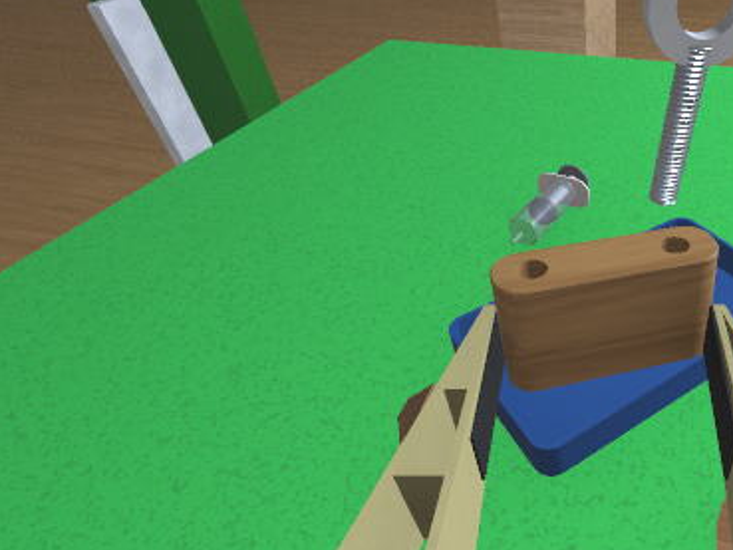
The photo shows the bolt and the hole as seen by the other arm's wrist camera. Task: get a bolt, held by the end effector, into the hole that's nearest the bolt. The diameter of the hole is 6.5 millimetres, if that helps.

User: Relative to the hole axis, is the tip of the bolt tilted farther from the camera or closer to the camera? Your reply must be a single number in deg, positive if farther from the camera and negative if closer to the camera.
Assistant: 1
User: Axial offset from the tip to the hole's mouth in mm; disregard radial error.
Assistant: 9.8 mm
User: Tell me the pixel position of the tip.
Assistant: (662, 198)
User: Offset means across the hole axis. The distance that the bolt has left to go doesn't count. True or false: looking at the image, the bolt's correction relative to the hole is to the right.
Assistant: True
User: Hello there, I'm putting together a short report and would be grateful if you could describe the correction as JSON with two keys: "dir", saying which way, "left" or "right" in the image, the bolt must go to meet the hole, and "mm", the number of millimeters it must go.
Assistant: {"dir": "right", "mm": 3.1}
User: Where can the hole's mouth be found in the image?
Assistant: (674, 245)
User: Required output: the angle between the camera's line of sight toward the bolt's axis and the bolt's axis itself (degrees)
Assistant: 60
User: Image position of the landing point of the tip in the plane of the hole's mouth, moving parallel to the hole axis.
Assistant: (660, 238)
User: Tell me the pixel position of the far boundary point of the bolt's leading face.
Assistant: (662, 191)
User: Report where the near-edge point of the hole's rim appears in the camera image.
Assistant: (674, 253)
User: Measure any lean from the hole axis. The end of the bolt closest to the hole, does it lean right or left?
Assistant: It leans left.
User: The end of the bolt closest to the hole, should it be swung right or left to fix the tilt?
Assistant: It should be swung right.
